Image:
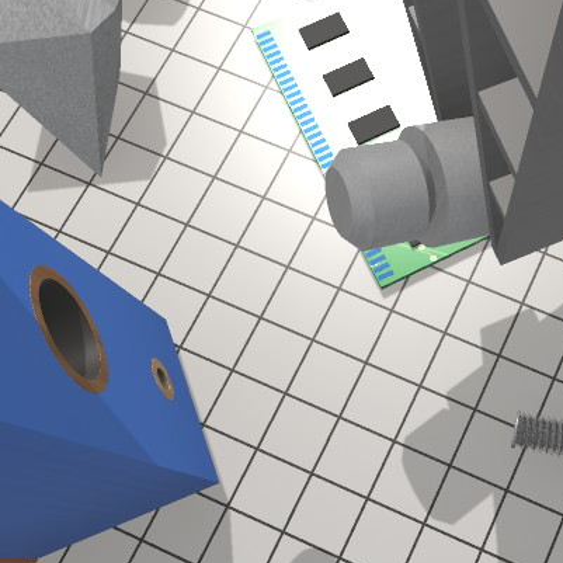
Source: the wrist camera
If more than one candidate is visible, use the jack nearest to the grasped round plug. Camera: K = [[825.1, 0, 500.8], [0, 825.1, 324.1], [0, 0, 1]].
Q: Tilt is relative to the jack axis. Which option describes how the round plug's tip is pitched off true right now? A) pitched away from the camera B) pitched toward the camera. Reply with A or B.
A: B

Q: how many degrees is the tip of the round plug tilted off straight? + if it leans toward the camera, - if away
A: +20°

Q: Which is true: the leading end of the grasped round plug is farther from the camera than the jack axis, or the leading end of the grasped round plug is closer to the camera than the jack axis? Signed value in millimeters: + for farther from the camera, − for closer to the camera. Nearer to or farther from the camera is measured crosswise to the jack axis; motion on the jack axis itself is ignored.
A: 1.2

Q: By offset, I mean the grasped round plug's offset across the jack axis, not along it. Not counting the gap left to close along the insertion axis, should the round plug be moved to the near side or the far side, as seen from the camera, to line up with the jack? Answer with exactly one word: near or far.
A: near

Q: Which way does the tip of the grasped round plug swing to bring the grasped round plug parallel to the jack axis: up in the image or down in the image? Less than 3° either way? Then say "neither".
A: Down

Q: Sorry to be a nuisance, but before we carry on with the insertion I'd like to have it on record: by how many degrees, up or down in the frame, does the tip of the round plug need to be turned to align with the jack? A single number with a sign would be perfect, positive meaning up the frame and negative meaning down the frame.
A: -10°

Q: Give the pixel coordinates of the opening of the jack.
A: (71, 329)

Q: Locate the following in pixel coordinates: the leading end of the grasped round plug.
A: (338, 203)

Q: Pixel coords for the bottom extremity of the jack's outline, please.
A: (95, 379)

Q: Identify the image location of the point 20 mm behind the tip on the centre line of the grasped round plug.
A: (452, 181)

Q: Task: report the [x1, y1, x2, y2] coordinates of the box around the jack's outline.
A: [38, 278, 100, 380]

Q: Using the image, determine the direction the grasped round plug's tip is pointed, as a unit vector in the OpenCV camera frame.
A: [-0.85, 0.25, -0.46]

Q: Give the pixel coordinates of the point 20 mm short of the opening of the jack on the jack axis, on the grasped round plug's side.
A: (200, 279)

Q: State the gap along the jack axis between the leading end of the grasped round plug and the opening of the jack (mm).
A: 43.4 mm

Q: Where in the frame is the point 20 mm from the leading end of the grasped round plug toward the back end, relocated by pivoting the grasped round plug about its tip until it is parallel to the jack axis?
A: (458, 157)

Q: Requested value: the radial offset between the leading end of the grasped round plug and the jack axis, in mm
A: 3.4 mm
